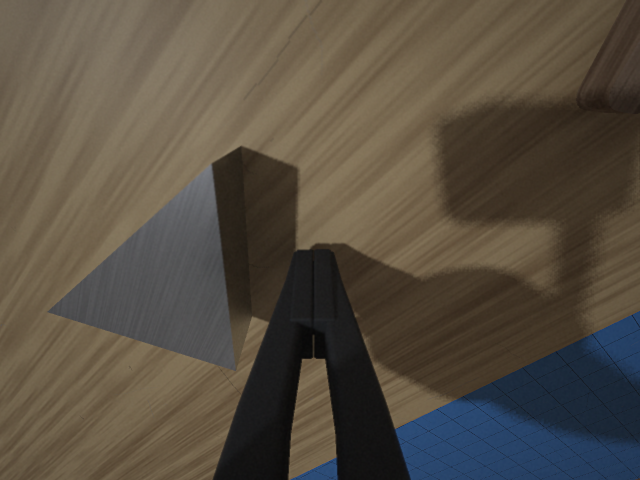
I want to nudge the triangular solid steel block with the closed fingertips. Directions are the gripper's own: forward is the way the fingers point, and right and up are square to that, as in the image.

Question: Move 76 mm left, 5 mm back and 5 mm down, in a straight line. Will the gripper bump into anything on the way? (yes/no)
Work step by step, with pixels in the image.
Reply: Path of the gripper's tip: (314, 268) to (141, 285)
Height above the table: 9 mm to 14 mm
After 21 mm, a finger hits the triangular solid steel block at (225, 296).
Answer: yes

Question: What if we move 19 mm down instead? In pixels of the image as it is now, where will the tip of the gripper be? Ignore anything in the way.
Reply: (314, 297)
